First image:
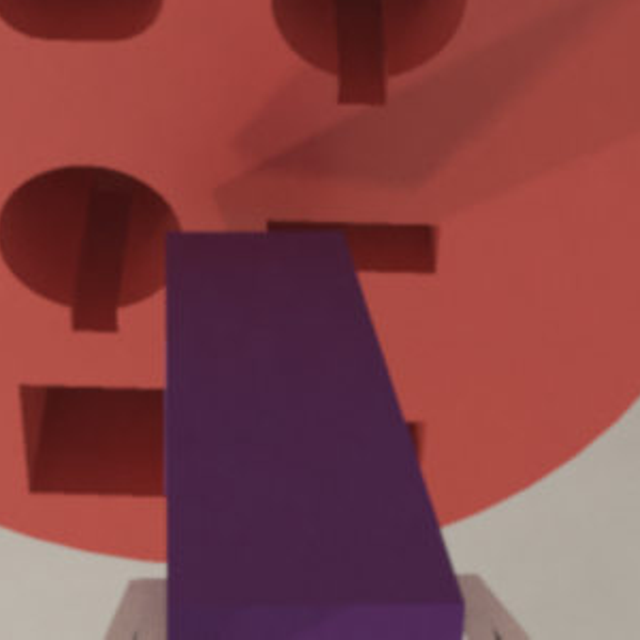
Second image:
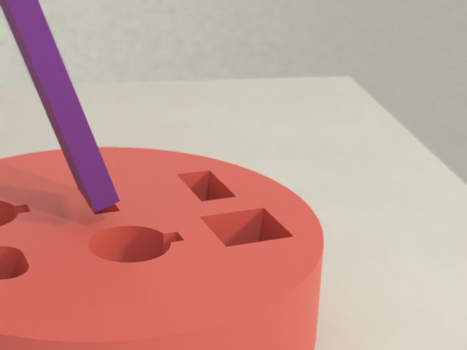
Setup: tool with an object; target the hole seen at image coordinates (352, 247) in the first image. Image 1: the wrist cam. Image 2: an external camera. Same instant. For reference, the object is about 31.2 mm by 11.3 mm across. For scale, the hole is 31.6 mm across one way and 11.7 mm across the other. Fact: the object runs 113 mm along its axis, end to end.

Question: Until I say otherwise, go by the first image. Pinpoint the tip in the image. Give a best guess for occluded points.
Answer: [253, 261]
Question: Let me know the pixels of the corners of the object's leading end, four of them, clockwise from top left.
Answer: [165, 231], [342, 230], [340, 291], [165, 292]
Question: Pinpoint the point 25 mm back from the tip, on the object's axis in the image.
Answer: [262, 318]
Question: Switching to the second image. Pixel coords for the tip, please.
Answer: [98, 195]
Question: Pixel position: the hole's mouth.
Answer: [98, 199]
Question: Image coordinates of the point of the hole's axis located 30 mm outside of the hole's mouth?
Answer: [97, 137]
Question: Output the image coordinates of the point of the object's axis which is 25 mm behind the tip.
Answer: [78, 145]
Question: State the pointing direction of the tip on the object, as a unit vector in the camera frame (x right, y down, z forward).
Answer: [0.30, 0.86, 0.42]
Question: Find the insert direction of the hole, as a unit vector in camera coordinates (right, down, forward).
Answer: [-0.04, 0.92, 0.38]
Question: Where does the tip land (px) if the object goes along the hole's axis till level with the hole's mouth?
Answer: [98, 215]
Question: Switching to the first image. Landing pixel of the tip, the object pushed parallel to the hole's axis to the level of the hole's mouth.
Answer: [255, 225]
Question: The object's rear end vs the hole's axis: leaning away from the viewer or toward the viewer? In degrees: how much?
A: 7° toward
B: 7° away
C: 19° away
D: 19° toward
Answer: D
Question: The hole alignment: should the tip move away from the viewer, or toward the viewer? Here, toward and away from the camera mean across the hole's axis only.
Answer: Away
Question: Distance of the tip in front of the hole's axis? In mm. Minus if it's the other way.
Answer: 5.3
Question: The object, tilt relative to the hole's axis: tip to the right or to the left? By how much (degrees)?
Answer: 5° left
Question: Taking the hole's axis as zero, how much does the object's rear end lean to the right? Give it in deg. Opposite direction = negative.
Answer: 5
